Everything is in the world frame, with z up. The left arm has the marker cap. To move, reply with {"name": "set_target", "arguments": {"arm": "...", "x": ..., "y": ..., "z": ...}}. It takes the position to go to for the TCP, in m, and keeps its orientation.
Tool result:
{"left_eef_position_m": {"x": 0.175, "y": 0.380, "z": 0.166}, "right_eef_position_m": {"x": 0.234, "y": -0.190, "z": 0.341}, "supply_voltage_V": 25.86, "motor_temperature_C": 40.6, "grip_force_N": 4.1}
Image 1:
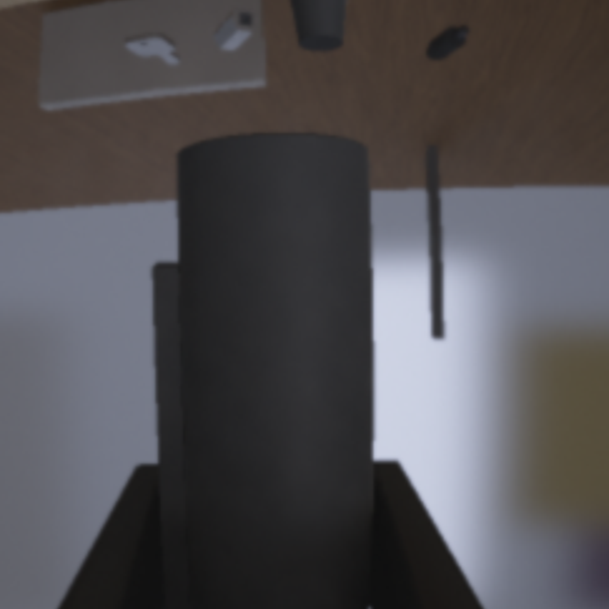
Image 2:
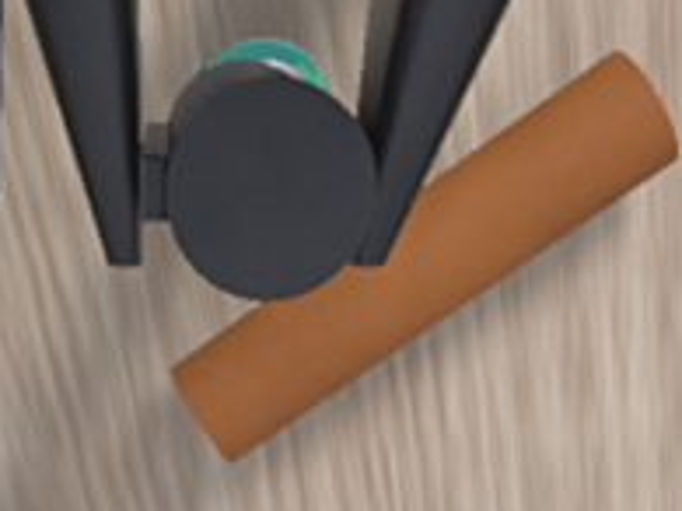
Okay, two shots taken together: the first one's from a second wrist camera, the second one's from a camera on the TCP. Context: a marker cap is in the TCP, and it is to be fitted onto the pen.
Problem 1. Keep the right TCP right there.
{"name": "set_target", "arguments": {"arm": "right", "x": 0.234, "y": -0.190, "z": 0.341}}

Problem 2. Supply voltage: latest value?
25.86 V
